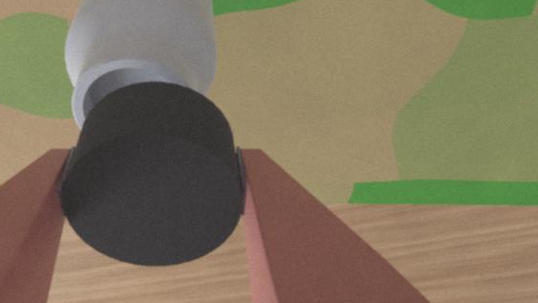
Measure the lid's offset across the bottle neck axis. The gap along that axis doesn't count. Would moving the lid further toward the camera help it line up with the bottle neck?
Yes
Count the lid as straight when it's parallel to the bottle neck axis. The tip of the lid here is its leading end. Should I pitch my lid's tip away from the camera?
No.
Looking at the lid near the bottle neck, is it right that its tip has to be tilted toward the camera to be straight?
Yes
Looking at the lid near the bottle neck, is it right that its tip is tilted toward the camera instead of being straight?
No
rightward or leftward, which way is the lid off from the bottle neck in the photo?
rightward
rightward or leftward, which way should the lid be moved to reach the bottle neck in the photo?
leftward
